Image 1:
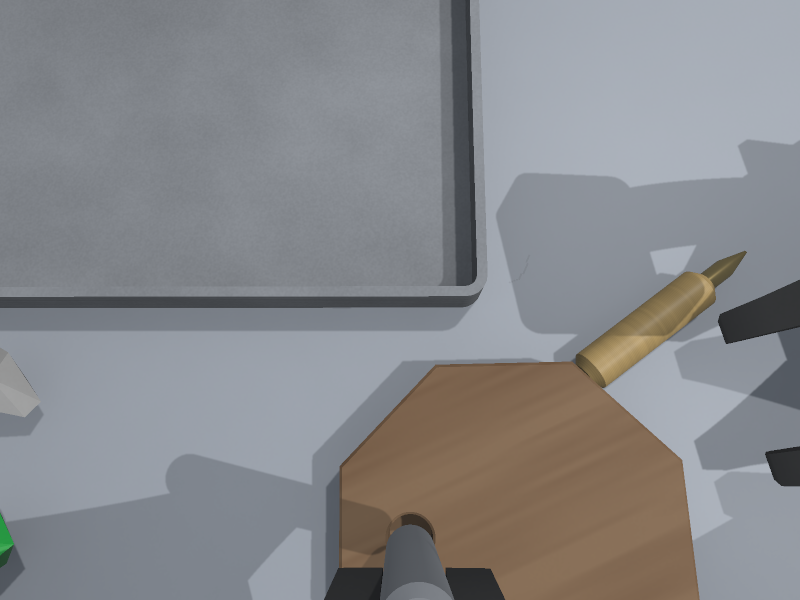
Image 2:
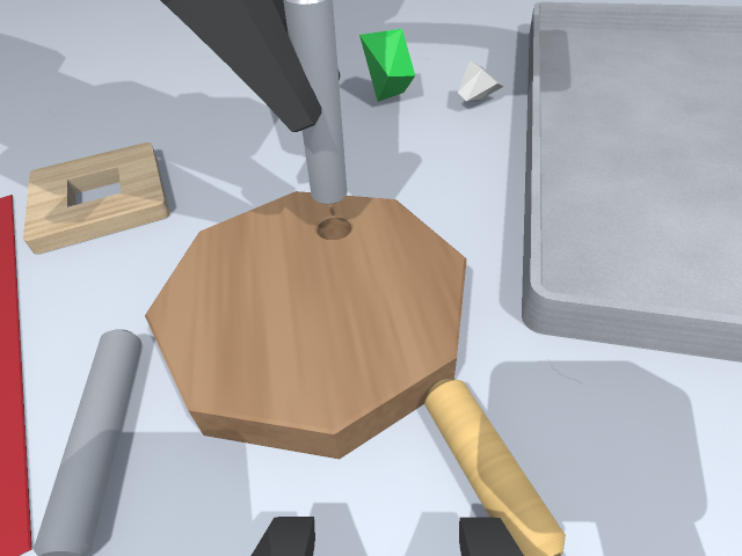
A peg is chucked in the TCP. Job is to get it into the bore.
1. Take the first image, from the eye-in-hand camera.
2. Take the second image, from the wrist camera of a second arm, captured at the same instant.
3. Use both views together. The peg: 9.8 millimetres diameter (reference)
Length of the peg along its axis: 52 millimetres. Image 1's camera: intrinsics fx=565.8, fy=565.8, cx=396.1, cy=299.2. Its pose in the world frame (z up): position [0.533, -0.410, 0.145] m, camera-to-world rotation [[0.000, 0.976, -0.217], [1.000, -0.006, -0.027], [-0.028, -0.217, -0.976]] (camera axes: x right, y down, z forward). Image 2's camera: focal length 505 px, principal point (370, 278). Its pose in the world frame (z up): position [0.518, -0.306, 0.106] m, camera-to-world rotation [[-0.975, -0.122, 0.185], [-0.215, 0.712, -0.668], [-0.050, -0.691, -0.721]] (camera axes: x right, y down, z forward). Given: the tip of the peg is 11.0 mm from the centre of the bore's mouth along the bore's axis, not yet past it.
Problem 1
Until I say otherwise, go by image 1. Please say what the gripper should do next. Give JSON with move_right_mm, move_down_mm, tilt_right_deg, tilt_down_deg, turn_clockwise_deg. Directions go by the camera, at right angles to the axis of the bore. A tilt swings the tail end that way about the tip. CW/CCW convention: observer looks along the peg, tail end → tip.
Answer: {"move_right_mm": 0.0, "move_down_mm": -0.1, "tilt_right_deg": -1, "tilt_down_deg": 2, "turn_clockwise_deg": 0}
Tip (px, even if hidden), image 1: (410, 549)
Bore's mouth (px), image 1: (410, 538)
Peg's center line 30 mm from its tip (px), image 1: (414, 585)
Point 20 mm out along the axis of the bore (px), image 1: (410, 559)
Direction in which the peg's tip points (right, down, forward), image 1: [0.00, 0.25, 0.97]
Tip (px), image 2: (329, 196)
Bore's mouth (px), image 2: (334, 227)
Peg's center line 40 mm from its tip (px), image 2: (313, 47)
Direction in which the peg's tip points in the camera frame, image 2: [0.02, 0.67, 0.74]
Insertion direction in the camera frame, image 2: [0.05, 0.69, 0.72]
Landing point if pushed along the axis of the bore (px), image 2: (333, 227)
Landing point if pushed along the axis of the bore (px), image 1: (410, 538)
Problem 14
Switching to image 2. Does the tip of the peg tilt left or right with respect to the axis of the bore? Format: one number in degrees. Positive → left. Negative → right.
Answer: +1
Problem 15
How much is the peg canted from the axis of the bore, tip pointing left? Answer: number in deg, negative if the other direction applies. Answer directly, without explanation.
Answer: +1
